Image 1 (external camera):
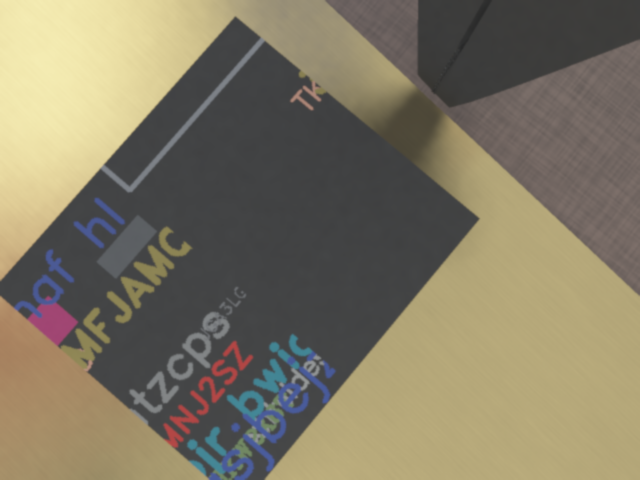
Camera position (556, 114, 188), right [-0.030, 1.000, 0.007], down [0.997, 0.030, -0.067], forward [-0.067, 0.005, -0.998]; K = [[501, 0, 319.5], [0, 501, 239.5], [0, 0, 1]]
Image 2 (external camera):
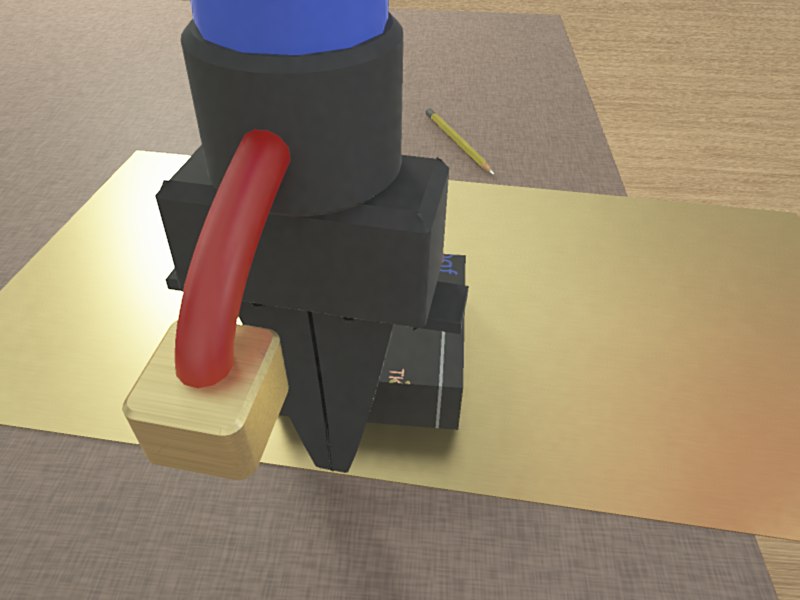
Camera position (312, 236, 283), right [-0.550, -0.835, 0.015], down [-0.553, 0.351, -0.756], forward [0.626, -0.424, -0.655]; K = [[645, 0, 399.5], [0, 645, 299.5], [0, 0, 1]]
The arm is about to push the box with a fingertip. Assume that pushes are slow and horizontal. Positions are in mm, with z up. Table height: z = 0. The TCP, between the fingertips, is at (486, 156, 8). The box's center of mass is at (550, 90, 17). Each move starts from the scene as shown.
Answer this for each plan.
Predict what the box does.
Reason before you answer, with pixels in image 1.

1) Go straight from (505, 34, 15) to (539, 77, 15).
Center of mass: (246, 255)
Path: (94, 122) to (212, 223)
Looking along the push, its line passes 1 mm left of the center of mass.
That leaves almost no lever to turn it.
Answer: It slides along with almost no turn.

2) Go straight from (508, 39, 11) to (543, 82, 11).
Center of mass: (246, 255)
Path: (111, 134) to (228, 234)
Looking along the push, its line passes 1 mm left of the center of mass.
That leaves almost no lever to turn it.
Answer: It slides along with almost no turn.
